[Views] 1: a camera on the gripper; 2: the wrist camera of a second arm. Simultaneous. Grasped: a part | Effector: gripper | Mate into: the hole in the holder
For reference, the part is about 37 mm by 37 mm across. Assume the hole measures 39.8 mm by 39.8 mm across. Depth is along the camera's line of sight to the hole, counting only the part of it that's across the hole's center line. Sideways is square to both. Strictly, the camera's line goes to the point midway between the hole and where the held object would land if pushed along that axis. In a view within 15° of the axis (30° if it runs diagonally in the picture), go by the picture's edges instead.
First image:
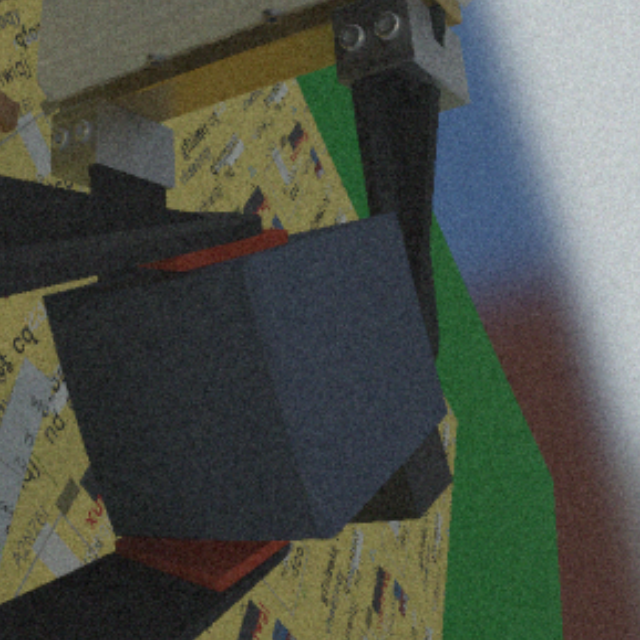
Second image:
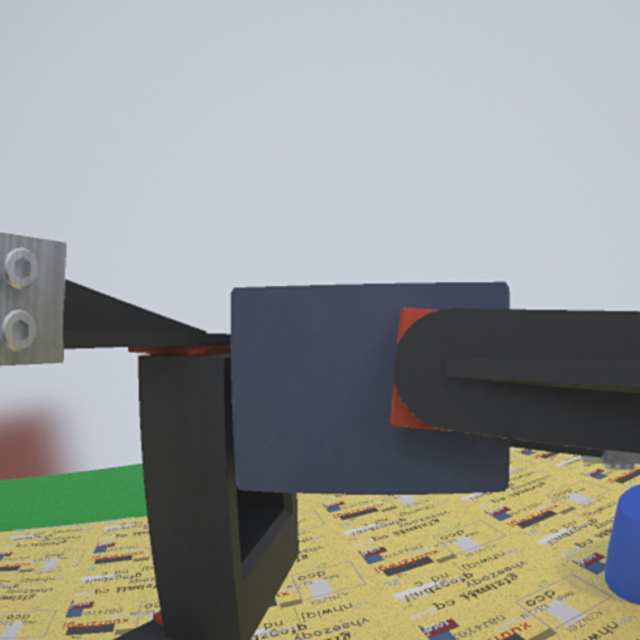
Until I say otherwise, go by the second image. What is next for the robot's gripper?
Move the part 18 mm down in the image and 16 mm farther from the camera. Then slide it straight in.

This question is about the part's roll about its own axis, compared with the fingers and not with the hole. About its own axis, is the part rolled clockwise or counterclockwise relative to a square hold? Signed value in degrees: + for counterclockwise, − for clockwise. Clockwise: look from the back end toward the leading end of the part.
12
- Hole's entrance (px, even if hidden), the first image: [258, 397]
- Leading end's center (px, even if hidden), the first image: [330, 328]
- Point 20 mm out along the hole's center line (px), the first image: [198, 427]
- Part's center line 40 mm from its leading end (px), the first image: [208, 395]
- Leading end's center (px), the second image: [259, 381]
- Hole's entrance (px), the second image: [268, 462]
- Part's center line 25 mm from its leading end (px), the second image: [375, 382]
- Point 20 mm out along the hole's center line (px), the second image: [349, 467]
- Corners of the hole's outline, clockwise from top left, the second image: [236, 392], [288, 374], [290, 509], [245, 570]
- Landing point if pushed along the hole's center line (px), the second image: [250, 381]
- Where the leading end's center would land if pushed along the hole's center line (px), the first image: [335, 326]
